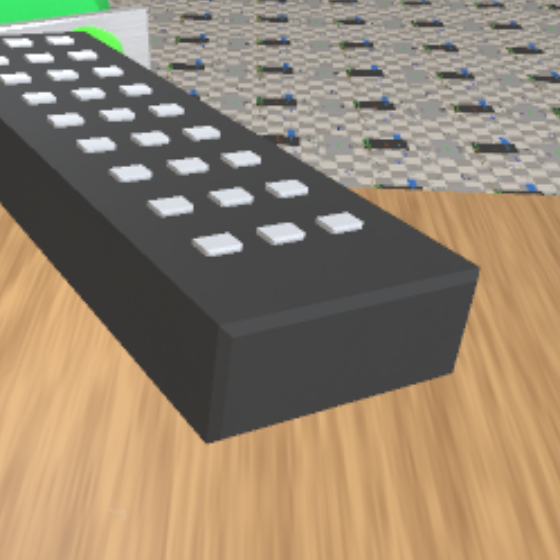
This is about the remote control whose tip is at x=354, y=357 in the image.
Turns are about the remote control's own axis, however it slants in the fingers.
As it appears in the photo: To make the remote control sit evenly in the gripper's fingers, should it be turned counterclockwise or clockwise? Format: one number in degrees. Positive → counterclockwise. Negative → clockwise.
5
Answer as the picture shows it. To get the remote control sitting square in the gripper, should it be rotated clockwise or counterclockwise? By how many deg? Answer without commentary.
5° counterclockwise
